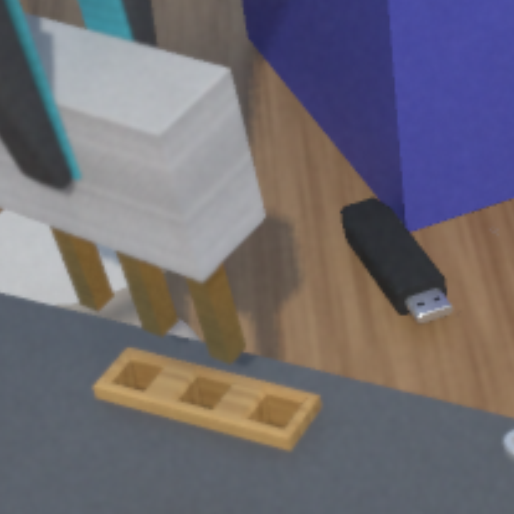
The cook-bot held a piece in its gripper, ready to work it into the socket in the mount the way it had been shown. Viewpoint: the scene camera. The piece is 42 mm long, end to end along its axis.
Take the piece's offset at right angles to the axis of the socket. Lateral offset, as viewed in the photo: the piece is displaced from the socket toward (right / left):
Left
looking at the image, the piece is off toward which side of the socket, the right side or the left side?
the left side
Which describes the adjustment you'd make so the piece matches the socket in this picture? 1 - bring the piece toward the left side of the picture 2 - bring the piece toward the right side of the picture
2
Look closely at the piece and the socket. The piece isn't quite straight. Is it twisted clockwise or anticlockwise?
clockwise
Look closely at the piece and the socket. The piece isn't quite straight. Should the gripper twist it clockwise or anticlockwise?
anticlockwise
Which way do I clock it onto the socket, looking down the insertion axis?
Counterclockwise
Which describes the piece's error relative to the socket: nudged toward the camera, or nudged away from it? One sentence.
It's nudged toward the camera.
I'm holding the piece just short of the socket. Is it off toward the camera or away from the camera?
It's off toward the camera.
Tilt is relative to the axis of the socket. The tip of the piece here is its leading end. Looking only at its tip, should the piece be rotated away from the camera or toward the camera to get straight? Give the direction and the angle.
Toward the camera, 4°
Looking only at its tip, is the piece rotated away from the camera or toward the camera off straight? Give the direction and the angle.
Away from the camera, 4°
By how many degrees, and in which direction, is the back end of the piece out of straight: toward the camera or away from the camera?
4°, toward the camera
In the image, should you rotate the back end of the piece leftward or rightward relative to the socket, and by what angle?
Rightward, 4°
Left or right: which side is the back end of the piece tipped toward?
Left
